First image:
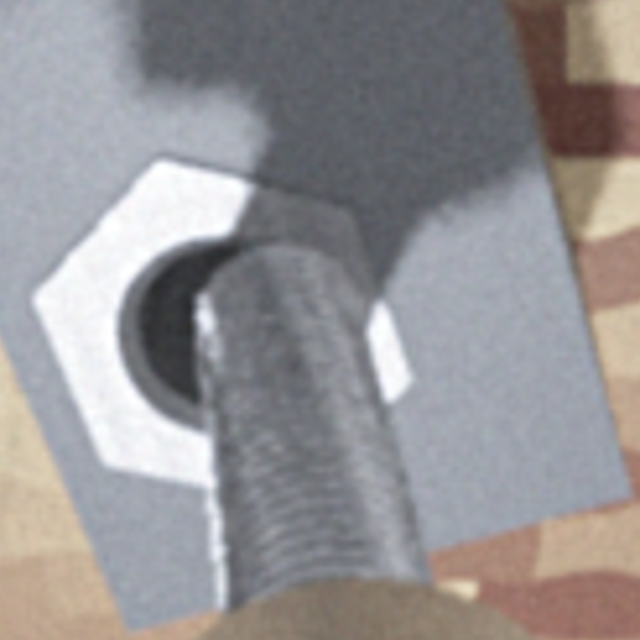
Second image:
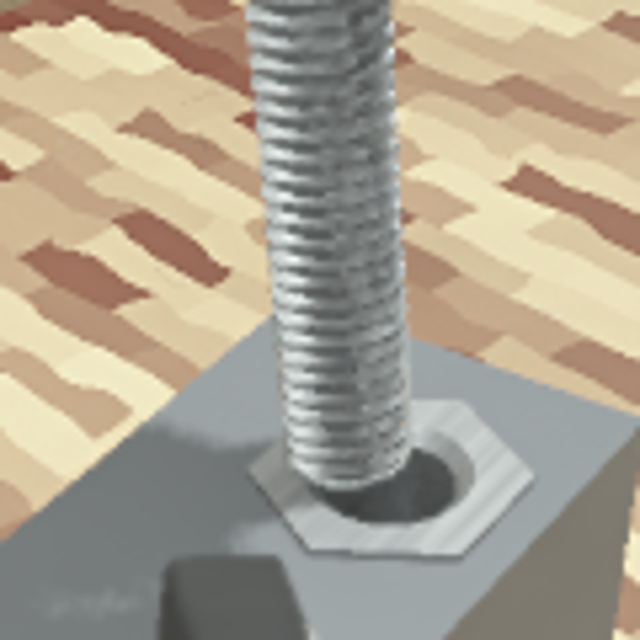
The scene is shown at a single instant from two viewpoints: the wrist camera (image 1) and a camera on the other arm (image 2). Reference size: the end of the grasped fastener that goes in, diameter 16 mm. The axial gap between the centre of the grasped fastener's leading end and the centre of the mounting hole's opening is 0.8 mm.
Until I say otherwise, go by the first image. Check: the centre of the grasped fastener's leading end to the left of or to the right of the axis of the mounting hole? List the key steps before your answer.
Leading end at (281, 323), mounting hole at (226, 339)
Gap along the axis ≈ 0.8 mm
Pushed straight in, it lands at (281, 319)
Its miss has a component of 54.0 px to the right
Scale that way ≈ 10.85 px/mm
Offset = 54.0 / 10.85 = 5.0 mm
Answer: right
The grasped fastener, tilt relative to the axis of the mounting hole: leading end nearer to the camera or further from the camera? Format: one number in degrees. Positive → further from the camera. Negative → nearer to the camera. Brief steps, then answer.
If it were straight, the grasped fastener would be seen about 24° from end-on
It's seen about 22° from end-on
Its rear end leans 24 - 22 = 2° nearer to the camera, so its leading end points further from the camera
Answer: 2
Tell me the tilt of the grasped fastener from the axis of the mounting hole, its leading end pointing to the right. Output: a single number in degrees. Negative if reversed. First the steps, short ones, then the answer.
Leading end at (281, 323)
50 mm back along its center line: (324, 576)
If it were straight, that would be at (272, 598)
The difference has a component of 50.4 px to the right
At about 13.38 px/mm, that's 50.4 / 13.38 = 3.8 mm
Its rear end leans asin(3.8 / 50) = 4° that way, so its leading end points to the left
Answer: -4
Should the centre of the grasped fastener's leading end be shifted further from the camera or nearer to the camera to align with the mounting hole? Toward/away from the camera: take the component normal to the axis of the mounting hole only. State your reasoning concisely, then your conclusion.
The first image: leading end at (281, 323), mounting hole at (226, 339)
The second image: leading end at (349, 454), mounting hole at (389, 472)
Let g be the gap along the axis, d the offset away from the first image's camera, and s the offset to the right in the first image
s ≈ 5.0 mm
In the first image it looks -2.1 mm out along the axis: 0.41 g + 0.91 d - 0.02 s = -2.1
In the second image it looks 2.1 mm out along the axis: 0.79 g + 0.38 d + 0.49 s = 2.1
Solving: g = 0.8 mm, d = -2.6 mm
Answer: further
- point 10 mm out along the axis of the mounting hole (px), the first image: (222, 386)
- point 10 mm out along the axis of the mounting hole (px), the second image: (391, 406)
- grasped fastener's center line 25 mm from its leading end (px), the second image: (337, 280)
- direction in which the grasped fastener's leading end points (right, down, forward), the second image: [0.17, 0.76, 0.63]
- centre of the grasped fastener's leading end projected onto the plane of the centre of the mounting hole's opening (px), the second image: (349, 458)
